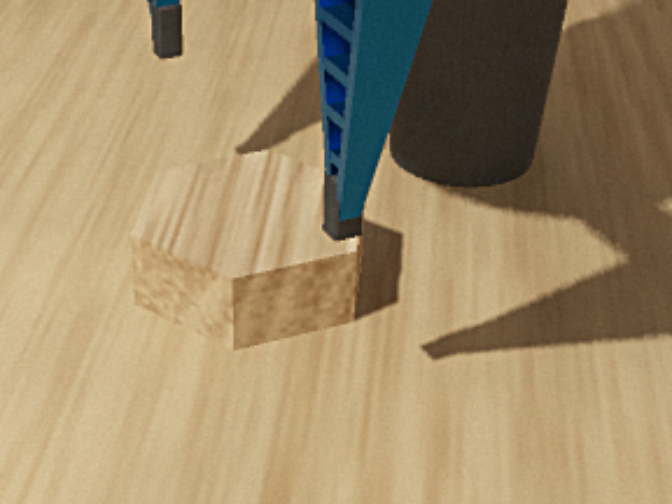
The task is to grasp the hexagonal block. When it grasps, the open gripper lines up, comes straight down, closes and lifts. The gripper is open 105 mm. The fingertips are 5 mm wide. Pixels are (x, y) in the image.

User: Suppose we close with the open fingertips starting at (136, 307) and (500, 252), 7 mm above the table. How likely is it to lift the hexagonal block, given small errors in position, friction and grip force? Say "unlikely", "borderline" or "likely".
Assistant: borderline
